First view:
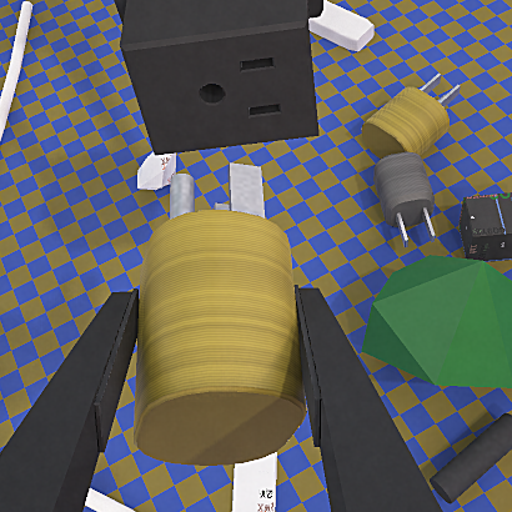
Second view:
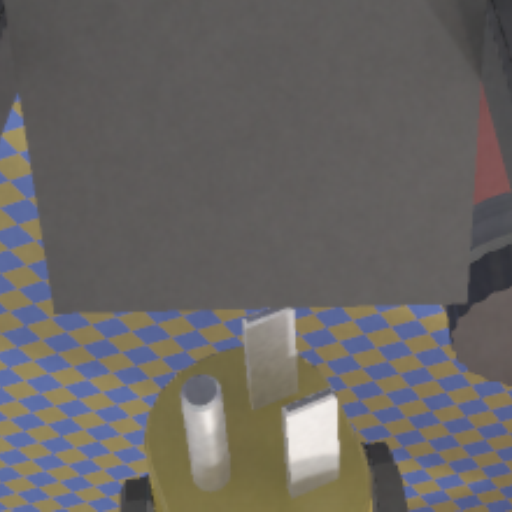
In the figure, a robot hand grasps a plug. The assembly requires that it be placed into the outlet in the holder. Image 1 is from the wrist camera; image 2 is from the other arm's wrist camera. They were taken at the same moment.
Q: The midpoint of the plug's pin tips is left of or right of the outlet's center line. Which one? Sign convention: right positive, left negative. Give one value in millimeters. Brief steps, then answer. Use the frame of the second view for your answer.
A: Tip at [247, 371], outlet at [290, 200]
Gap along the axis ≈ 28.0 mm
Pushed straight in, it lands at [237, 199]
Its miss has a component of 53.0 px left
Scale that way ≈ 9.35 px/mm
Offset = 53.0 / 9.35 = 5.7 mm
=> -5.7
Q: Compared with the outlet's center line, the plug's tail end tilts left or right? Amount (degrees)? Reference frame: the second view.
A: right, 1 deg
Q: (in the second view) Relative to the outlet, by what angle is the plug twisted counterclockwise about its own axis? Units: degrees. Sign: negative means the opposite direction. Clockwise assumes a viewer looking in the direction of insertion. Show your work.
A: Across its tip, its midline runs from [181, 398] to [311, 345]
Matched to the outlet, that would run from [178, 374] to [317, 369]
So it's rolled about 22° clockwise
=> -22
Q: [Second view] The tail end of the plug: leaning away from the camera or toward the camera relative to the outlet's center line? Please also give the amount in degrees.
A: away, 6 deg
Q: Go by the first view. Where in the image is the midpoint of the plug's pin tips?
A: [211, 183]
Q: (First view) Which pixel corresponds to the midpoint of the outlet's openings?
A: [237, 91]
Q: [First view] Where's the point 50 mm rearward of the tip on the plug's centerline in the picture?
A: [217, 423]
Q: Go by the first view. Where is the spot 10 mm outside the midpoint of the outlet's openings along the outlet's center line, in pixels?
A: [238, 120]
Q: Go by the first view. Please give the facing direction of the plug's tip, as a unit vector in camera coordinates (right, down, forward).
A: [-0.06, -0.81, 0.59]
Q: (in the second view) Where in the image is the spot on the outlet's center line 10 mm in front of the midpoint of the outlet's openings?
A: [292, 266]
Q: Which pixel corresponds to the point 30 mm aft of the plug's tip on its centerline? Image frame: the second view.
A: [260, 501]
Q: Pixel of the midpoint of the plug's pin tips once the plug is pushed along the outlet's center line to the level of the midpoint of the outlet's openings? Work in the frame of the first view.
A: [213, 95]
